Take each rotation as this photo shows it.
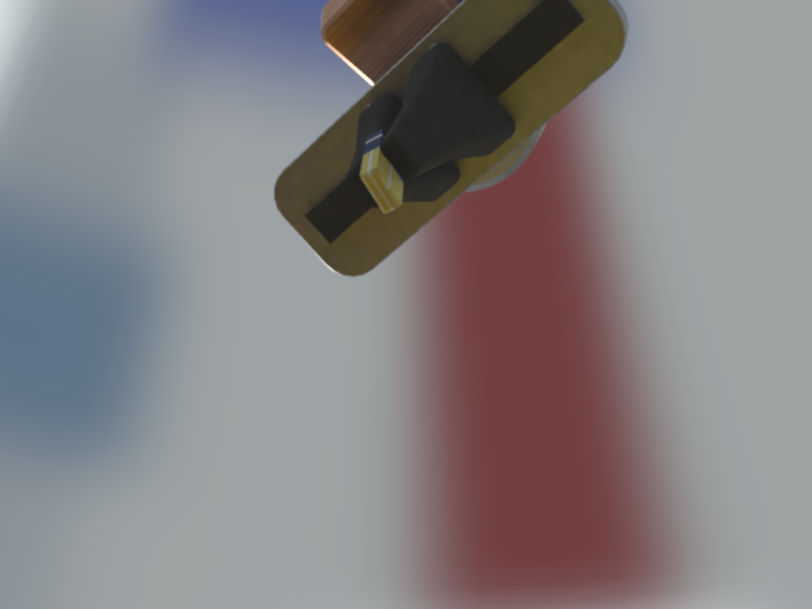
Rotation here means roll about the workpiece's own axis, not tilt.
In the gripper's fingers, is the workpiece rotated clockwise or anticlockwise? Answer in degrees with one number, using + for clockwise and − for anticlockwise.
14
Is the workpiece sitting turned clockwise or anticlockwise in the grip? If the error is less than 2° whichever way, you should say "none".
Clockwise
